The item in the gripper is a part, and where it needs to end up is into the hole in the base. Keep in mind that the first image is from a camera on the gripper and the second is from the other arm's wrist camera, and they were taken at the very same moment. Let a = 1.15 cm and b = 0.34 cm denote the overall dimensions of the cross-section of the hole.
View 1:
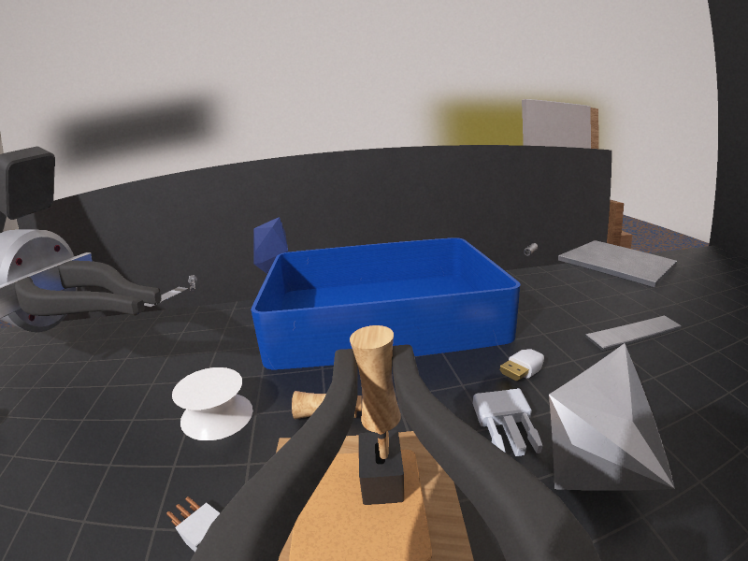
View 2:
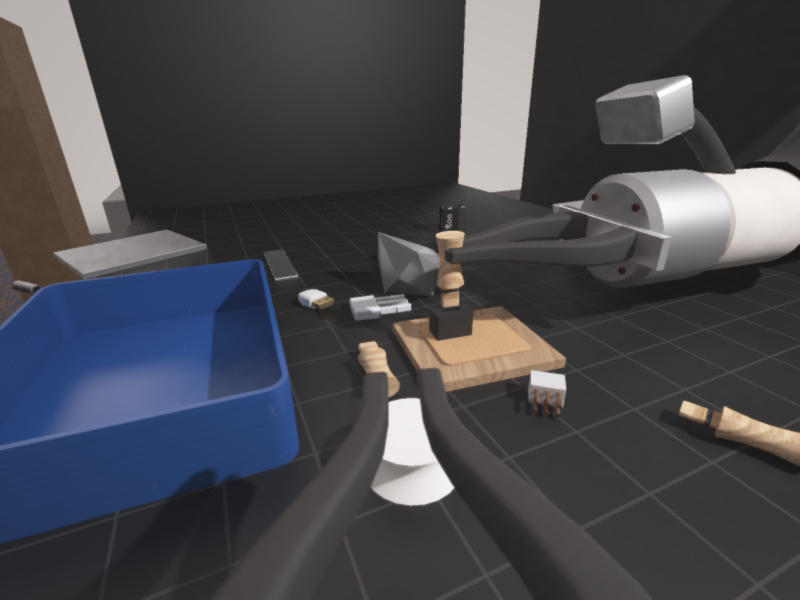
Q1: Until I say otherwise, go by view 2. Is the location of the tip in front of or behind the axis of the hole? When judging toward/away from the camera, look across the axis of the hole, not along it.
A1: Behind
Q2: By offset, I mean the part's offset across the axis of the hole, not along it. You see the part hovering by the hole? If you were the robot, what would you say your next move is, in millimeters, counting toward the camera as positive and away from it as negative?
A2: +1.7 mm
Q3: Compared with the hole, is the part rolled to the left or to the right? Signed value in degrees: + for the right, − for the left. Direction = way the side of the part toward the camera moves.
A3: -6
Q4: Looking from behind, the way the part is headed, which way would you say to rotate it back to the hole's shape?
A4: Counterclockwise.
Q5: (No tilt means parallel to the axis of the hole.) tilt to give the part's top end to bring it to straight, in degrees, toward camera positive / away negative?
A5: -3°
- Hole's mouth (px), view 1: [379, 452]
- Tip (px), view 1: [384, 449]
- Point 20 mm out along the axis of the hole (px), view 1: [376, 410]
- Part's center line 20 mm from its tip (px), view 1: [379, 404]
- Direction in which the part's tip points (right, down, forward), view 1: [0.10, 0.95, 0.30]
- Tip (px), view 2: [450, 305]
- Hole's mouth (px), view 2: [451, 309]
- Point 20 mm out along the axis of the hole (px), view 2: [452, 278]
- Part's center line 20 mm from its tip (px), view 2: [450, 275]
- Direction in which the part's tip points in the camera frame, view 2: [0.06, 0.89, 0.46]
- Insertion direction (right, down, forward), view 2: [0.02, 0.91, 0.41]
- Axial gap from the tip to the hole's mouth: 1.9 mm
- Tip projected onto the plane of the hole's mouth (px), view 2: [450, 308]
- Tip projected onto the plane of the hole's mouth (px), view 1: [385, 452]
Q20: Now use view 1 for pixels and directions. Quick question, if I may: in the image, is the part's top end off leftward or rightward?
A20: It is off 2° leftward.
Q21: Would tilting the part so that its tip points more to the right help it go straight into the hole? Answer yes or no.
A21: no
